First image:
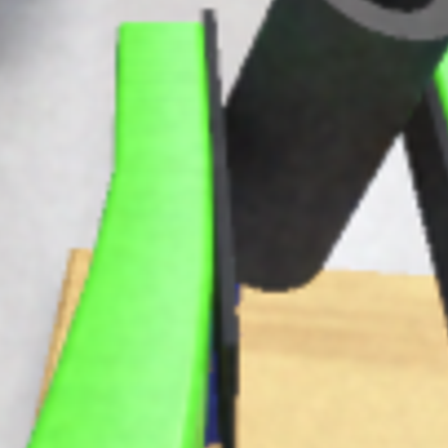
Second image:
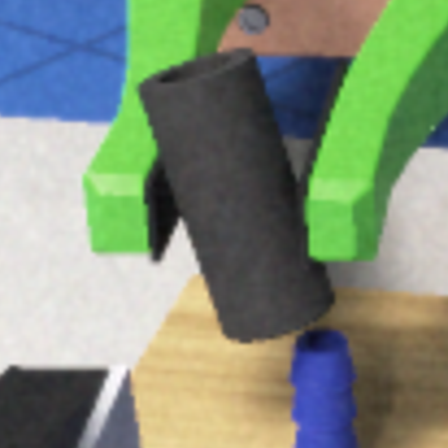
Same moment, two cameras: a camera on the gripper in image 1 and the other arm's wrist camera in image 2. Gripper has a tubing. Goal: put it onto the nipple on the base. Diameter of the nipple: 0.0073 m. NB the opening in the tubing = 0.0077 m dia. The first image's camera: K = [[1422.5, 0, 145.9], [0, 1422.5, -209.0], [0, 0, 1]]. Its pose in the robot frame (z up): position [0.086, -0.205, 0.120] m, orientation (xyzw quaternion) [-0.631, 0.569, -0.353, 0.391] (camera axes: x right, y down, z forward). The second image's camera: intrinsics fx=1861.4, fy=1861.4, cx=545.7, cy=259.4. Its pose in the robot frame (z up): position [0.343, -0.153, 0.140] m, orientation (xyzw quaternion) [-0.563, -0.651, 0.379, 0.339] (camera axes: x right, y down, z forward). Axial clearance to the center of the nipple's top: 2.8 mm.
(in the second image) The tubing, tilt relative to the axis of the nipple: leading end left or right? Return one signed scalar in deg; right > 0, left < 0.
15

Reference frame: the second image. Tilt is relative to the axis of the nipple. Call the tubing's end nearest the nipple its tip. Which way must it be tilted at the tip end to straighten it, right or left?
left

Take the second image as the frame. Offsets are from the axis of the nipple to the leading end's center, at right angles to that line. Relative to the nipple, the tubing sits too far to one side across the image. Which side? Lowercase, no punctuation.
left

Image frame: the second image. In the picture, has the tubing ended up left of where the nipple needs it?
Yes

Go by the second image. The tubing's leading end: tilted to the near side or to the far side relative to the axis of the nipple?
near side

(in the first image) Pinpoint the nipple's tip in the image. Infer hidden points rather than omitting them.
(199, 250)

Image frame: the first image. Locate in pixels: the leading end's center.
(254, 226)

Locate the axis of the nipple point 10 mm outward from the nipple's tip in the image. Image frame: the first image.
(201, 155)

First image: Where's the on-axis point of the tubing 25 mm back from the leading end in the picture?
(365, 9)

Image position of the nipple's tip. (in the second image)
(320, 341)

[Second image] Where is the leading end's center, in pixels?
(280, 317)

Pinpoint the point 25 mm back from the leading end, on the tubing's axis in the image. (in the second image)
(206, 102)

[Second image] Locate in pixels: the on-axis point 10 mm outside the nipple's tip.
(317, 261)

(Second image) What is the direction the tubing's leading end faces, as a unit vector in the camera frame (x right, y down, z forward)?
[0.26, 0.91, 0.33]

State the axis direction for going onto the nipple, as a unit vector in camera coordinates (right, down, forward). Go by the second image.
[-0.02, 0.88, 0.48]

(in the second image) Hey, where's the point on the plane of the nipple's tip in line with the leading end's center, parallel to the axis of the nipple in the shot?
(281, 339)

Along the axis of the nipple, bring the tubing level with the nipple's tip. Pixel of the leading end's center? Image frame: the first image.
(253, 252)

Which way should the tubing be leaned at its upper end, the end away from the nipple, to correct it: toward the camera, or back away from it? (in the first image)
Back away from it
